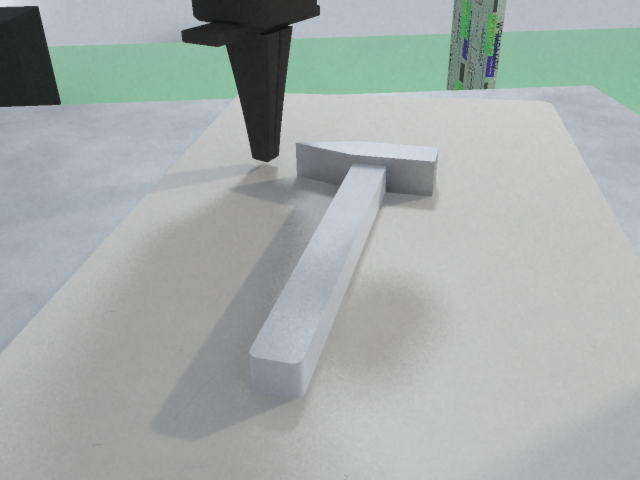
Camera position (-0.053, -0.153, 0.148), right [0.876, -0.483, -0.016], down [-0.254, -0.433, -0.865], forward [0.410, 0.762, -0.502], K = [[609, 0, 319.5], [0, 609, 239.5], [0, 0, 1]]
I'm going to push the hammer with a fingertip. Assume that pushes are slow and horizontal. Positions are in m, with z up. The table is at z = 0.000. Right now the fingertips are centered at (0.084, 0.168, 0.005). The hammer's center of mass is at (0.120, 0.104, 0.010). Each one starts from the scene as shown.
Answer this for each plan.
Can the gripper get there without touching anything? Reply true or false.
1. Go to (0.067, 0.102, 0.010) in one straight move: true
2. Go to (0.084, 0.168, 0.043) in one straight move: true
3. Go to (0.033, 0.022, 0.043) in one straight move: true
